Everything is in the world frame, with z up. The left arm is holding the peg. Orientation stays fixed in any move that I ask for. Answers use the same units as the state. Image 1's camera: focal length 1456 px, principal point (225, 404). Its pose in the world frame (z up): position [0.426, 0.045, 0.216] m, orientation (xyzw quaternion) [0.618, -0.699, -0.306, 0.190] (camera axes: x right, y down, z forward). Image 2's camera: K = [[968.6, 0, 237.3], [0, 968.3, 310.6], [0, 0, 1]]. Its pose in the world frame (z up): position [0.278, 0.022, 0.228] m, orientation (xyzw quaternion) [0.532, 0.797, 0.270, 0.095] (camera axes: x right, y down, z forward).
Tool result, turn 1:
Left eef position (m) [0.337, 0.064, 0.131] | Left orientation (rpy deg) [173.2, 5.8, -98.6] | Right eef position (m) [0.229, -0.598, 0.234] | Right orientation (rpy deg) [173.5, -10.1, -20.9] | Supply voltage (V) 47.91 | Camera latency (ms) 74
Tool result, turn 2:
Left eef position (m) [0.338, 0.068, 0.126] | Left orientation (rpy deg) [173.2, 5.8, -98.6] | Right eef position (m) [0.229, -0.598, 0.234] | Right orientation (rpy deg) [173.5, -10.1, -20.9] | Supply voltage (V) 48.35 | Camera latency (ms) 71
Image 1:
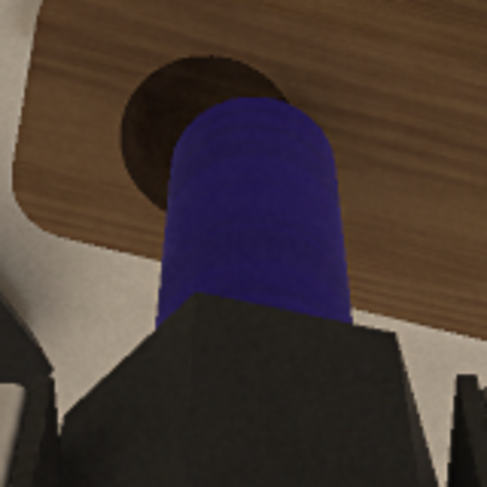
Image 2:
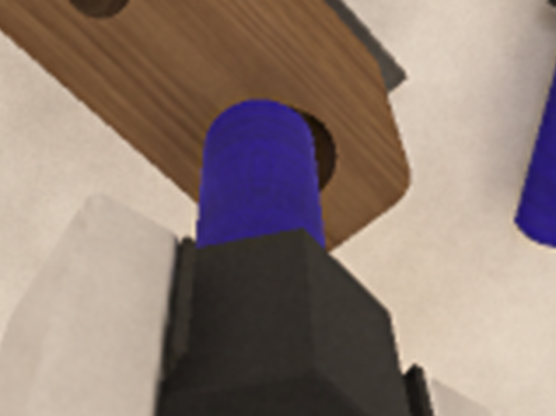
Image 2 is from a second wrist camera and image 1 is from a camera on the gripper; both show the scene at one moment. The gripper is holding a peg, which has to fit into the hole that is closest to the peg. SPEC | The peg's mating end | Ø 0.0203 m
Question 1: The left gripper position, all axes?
[0.338, 0.068, 0.126]

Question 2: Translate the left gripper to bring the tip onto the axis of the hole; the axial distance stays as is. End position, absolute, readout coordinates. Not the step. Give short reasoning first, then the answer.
Now at [0.338, 0.068, 0.126]
Move by [0.003, 0.005, 0.000]
x: 0.338 + 0.003 = 0.341
y: 0.068 + 0.005 = 0.073
z: 0.126 + 0.000 = 0.126
Answer: [0.341, 0.073, 0.126]

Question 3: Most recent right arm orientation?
[173.5, -10.1, -20.9]
